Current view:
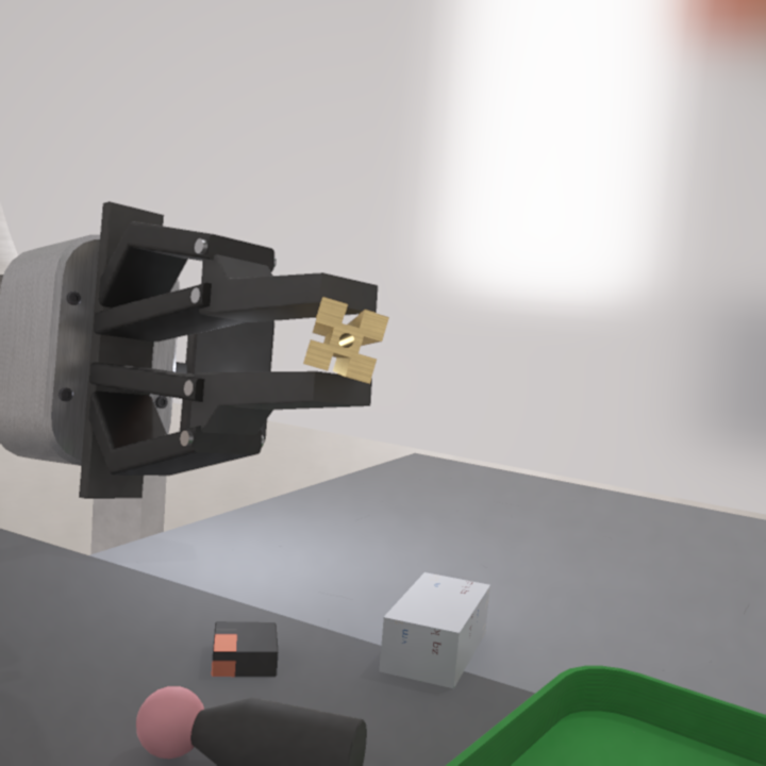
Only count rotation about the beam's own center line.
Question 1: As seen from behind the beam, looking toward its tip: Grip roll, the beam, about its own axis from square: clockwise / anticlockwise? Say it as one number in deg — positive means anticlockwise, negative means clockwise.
12

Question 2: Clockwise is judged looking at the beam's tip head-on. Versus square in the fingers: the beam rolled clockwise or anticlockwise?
Clockwise

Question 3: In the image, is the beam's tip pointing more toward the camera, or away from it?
Toward
